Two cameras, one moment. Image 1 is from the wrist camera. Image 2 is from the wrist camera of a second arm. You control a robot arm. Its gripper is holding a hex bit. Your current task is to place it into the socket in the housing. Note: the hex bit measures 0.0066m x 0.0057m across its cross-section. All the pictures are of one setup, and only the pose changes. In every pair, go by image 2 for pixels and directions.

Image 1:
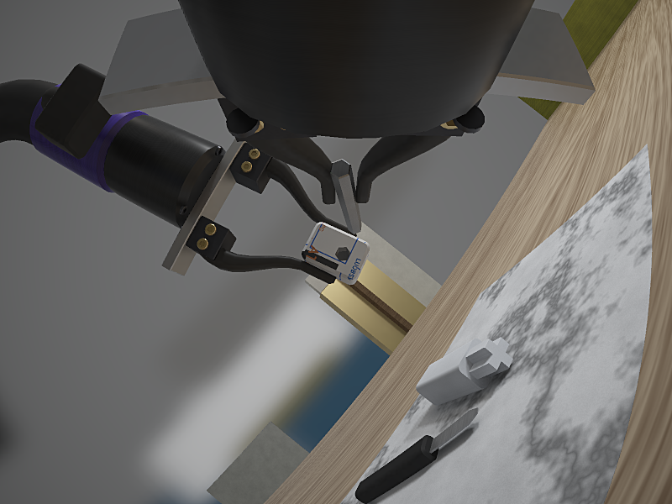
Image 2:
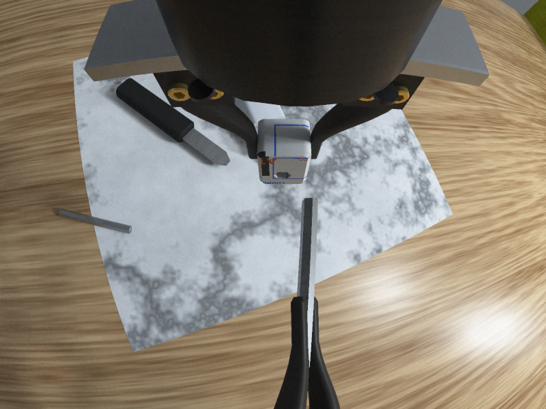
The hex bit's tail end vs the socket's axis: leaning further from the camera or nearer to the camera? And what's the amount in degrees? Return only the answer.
3 degrees nearer
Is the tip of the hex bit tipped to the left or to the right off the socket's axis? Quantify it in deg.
4 degrees right
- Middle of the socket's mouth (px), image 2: (282, 175)
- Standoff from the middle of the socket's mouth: 11 mm

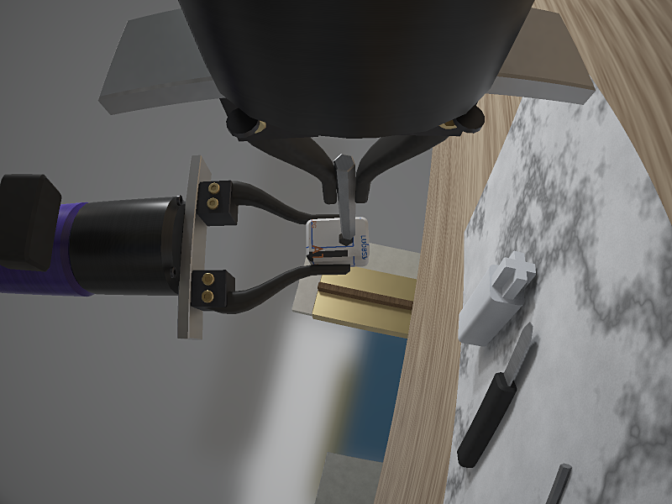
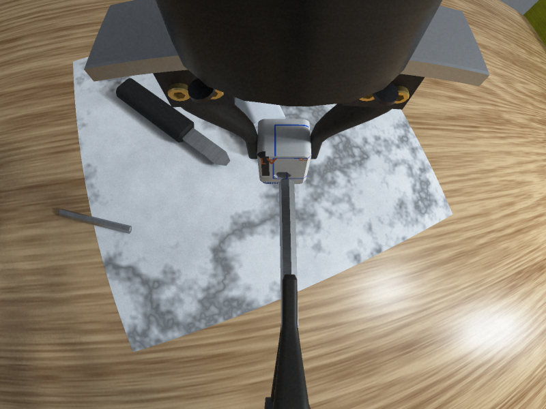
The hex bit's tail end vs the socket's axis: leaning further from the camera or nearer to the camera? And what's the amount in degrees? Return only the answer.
1 degree further
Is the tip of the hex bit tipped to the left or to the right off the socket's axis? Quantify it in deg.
1 degree left
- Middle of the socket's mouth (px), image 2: (282, 175)
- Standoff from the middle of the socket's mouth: 2 mm

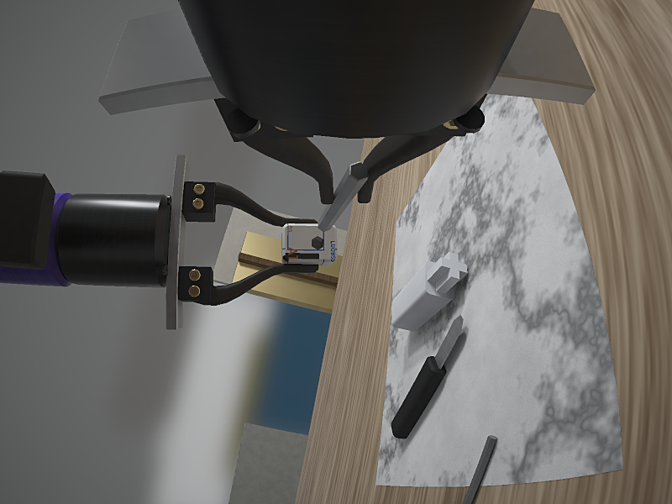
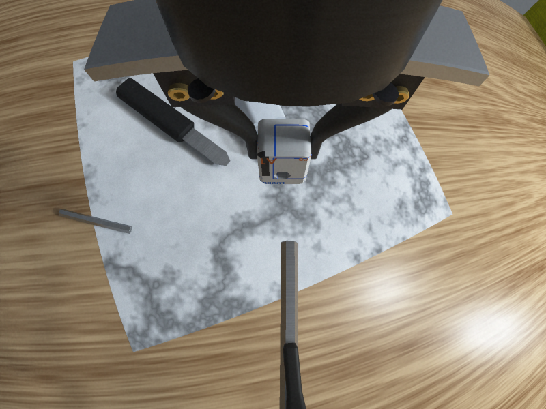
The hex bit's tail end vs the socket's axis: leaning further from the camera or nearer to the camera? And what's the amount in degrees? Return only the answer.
1 degree further
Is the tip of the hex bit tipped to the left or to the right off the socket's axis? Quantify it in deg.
0 degrees
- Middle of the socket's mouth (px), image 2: (282, 175)
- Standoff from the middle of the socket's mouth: 29 mm

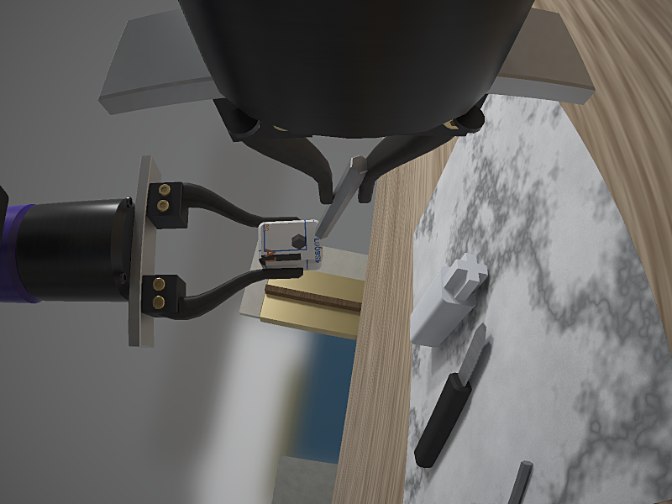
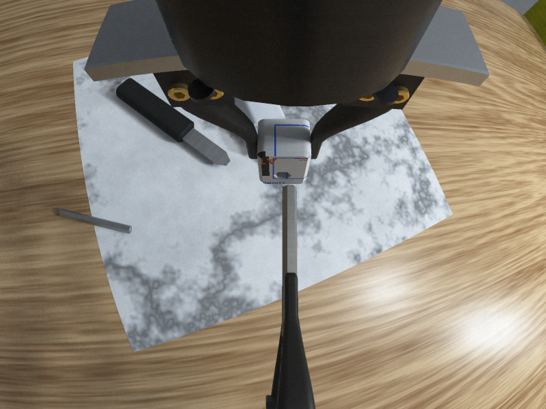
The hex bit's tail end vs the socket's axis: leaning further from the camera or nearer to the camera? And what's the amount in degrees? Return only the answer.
8 degrees further
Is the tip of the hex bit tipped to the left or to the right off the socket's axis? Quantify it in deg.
1 degree right
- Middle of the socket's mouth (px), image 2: (282, 175)
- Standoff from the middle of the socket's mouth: 1 mm

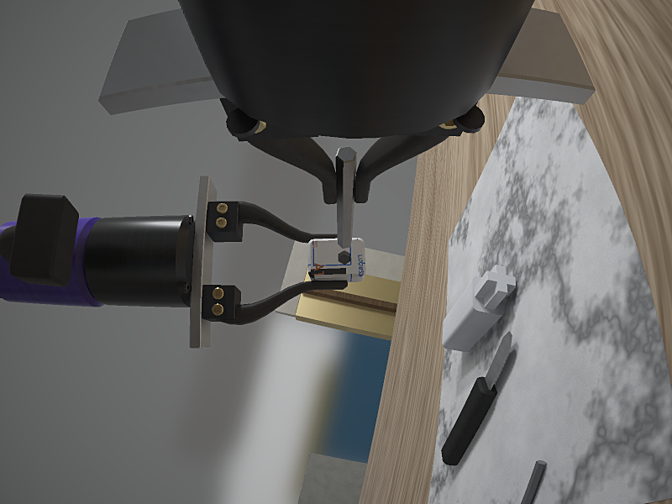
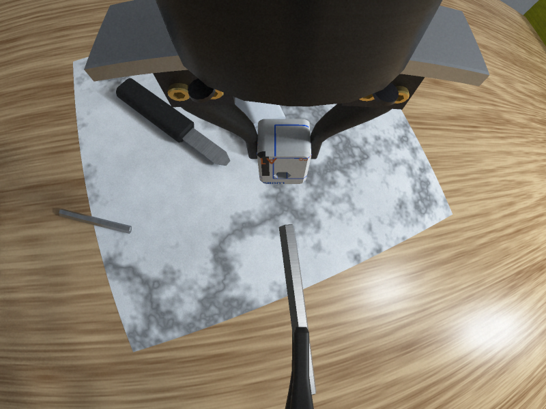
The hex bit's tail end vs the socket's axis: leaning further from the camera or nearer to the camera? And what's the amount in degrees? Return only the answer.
0 degrees
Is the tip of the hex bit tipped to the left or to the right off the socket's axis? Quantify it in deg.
7 degrees left
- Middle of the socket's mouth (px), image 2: (282, 175)
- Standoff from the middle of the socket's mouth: 22 mm
